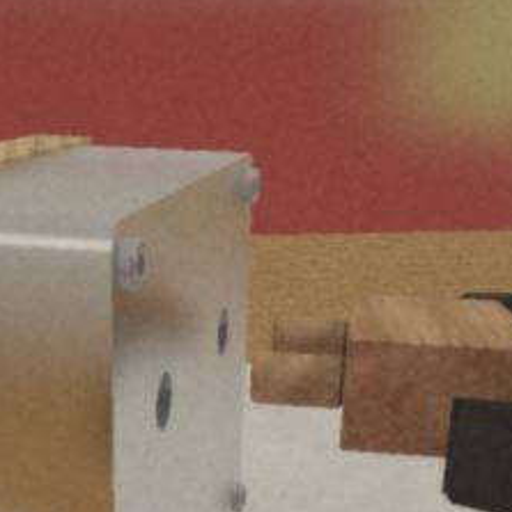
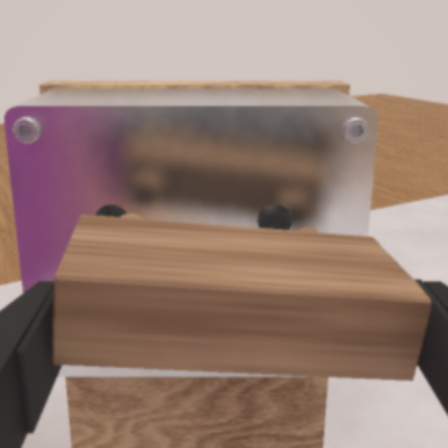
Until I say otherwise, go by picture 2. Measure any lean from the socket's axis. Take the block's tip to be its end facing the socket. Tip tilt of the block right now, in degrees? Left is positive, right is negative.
+5°
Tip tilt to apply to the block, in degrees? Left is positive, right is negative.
-5°
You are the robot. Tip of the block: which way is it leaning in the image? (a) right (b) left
b
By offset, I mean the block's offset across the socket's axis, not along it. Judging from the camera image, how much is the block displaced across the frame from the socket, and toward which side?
6 mm toward the right
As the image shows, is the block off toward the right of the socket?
Yes
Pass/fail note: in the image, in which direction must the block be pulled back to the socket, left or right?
Left
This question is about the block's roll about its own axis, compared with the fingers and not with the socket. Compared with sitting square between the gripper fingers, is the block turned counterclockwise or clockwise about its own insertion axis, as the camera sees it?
Clockwise
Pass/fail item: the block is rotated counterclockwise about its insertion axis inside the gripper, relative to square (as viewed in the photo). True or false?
False
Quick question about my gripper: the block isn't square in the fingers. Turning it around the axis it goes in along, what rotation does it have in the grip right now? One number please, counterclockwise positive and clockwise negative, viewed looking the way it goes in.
-6°
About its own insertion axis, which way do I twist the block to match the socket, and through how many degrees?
Counterclockwise, through 6 degrees.
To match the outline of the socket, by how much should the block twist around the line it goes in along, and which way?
Anticlockwise, 6°.
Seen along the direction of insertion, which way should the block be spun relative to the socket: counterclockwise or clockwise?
It should be spun counterclockwise.
